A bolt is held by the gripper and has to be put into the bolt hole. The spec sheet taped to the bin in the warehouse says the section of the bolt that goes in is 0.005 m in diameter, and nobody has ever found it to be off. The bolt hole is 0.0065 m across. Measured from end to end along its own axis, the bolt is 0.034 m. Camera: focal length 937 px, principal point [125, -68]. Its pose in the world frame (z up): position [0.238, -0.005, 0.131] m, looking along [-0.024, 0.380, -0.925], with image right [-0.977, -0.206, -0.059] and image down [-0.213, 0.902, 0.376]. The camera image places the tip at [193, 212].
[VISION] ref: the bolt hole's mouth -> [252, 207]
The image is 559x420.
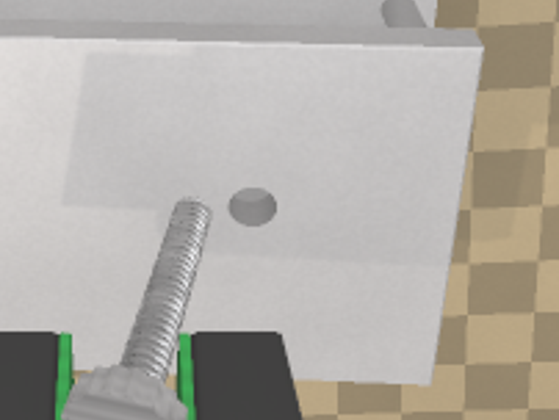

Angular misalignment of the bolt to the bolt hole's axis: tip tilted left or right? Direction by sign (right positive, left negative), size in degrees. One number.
11.7
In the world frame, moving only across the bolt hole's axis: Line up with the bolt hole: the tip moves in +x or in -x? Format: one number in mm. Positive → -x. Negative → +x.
9.0
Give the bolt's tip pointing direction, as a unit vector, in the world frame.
[-0.20, -0.03, -0.98]
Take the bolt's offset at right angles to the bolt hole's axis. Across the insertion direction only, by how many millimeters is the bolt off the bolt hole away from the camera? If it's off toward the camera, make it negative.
-5.6 mm
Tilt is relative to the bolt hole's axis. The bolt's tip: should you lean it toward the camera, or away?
toward
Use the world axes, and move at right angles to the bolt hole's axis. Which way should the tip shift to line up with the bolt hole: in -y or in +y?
+y
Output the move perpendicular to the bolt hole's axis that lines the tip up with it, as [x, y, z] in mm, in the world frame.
[-9.0, 3.1, 0.0]
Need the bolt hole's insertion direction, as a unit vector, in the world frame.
[0.00, 0.00, -1.00]
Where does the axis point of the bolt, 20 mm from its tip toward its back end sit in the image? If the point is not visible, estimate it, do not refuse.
[156, 329]
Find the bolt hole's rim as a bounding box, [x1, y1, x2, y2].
[228, 187, 276, 226]
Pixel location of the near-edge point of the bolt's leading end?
[192, 195]
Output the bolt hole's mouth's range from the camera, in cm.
13.2 cm
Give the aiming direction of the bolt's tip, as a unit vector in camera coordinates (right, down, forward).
[0.26, -0.36, 0.90]
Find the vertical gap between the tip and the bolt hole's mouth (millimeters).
7.6 mm
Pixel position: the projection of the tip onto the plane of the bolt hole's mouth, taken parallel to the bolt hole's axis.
[192, 174]
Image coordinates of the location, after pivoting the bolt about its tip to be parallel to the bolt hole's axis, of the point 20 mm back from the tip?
[195, 335]
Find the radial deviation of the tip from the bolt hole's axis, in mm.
9.5 mm
